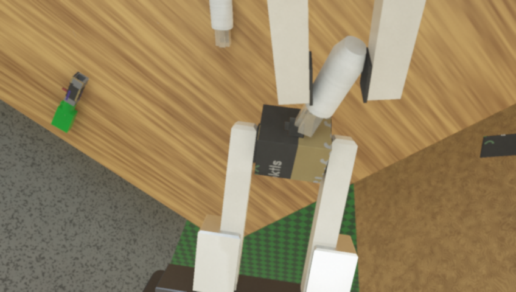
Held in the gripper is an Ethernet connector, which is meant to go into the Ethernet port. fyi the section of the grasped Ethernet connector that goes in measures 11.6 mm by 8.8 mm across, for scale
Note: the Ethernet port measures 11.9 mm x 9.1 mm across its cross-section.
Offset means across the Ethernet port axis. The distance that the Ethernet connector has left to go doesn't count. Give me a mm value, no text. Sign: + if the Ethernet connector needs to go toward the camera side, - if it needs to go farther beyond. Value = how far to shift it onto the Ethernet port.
-1
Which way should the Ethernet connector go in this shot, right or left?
It should go left.
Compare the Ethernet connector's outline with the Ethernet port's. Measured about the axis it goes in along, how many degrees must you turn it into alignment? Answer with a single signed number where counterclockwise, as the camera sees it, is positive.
+6 degrees
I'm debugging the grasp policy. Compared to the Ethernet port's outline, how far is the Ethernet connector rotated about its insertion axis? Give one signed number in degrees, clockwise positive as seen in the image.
6°
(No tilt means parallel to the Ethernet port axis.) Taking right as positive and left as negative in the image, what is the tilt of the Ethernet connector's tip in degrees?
-13°
